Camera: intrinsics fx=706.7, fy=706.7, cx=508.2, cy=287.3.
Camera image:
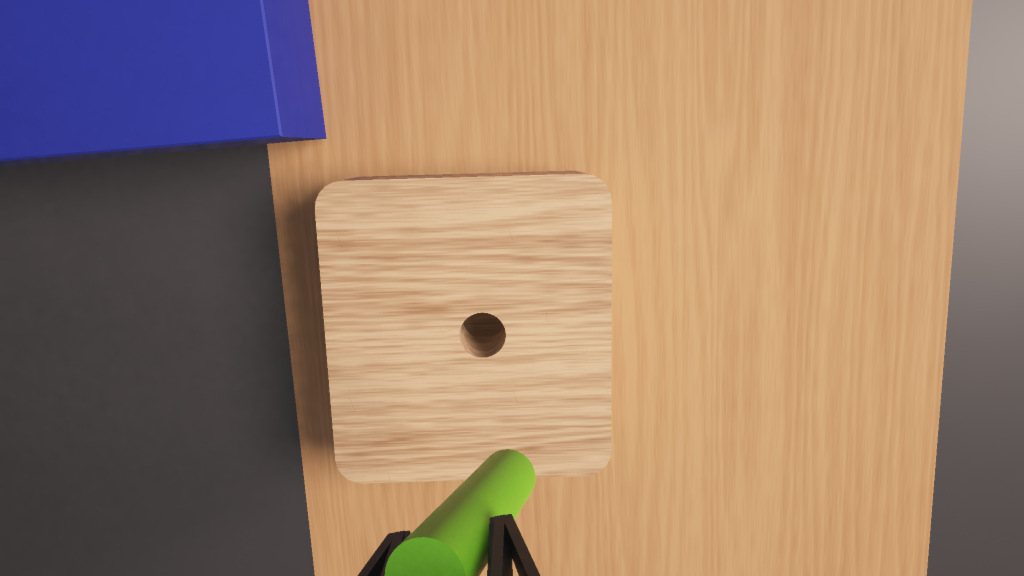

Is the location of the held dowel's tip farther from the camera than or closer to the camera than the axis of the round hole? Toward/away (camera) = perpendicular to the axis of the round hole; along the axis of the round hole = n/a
Farther
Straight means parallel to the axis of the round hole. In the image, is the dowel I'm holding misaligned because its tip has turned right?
Yes
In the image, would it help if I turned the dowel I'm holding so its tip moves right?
No
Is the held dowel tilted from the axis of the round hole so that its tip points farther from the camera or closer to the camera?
Farther
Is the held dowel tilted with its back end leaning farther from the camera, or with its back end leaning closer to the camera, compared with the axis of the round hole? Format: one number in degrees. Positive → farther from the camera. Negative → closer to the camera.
-12
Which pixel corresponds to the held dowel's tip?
[508, 476]
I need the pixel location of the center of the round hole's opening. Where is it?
[482, 335]
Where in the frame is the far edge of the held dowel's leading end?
[506, 504]
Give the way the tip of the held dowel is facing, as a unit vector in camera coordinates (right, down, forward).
[0.20, 0.01, 0.98]
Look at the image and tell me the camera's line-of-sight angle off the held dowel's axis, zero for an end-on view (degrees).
19°
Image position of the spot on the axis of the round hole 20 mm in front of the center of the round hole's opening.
[481, 353]
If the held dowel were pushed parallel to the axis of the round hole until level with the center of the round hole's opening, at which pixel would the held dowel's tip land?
[505, 391]
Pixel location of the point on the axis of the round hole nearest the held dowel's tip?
[477, 402]
